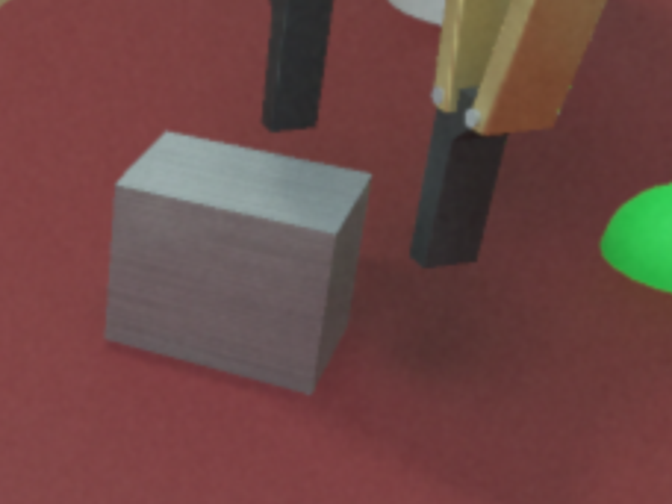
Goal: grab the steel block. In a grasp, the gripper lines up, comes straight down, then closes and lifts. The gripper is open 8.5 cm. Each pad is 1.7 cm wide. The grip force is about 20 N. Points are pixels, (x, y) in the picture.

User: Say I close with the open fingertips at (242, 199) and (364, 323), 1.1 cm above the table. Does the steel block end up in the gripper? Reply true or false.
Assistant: false
